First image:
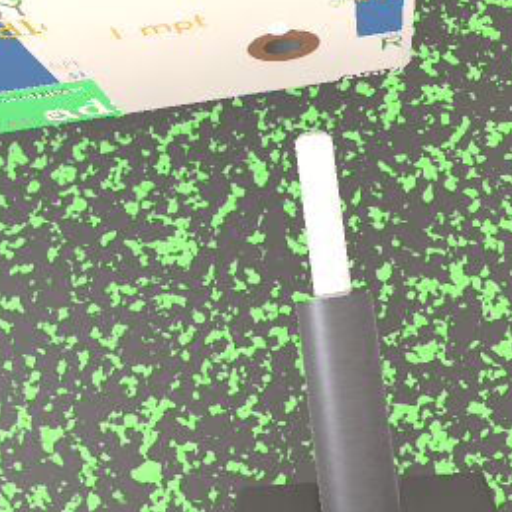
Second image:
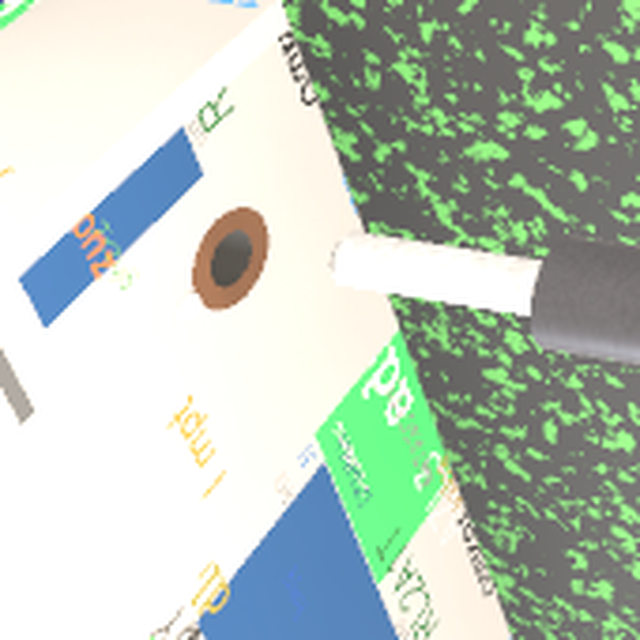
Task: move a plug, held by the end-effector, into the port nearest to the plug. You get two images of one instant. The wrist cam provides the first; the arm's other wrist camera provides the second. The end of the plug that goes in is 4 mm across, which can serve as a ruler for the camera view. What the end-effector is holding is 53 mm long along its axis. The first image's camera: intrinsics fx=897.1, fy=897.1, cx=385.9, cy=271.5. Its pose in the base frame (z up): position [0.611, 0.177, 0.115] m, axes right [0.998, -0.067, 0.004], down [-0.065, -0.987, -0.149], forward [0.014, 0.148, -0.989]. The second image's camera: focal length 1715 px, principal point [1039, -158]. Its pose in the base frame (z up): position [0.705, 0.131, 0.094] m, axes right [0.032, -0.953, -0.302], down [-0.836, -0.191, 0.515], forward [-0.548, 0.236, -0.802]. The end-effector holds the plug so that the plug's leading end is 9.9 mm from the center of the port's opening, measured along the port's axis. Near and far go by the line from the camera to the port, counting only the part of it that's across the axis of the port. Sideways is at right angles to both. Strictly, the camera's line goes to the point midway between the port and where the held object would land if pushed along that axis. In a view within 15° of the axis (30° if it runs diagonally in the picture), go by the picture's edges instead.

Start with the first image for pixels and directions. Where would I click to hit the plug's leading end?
[312, 134]
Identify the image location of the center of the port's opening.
[283, 46]
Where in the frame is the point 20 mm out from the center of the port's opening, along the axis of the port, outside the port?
[311, 224]
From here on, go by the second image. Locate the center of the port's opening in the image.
[231, 258]
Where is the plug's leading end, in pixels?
[341, 256]
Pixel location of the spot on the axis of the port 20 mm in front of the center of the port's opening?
[450, 307]
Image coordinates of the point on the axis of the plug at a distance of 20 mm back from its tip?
[583, 295]
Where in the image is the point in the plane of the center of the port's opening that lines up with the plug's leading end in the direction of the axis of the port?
[234, 234]
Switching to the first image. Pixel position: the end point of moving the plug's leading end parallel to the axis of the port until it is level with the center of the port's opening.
[298, 47]
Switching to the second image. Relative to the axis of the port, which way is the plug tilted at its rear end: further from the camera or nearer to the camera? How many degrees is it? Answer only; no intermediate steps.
Further, 4°
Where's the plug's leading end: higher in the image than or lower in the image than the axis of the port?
Higher
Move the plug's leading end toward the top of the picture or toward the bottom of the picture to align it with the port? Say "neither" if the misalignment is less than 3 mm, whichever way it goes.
neither
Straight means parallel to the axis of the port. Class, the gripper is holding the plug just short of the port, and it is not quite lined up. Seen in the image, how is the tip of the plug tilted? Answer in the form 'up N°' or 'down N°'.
down 3°
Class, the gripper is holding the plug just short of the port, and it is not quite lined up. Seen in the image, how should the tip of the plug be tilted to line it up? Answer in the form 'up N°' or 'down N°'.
up 3°
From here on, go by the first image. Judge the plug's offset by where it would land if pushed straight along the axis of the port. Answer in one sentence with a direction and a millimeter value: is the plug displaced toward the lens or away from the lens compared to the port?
It is displaced 1 mm away from the lens.
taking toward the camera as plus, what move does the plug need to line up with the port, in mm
+1 mm
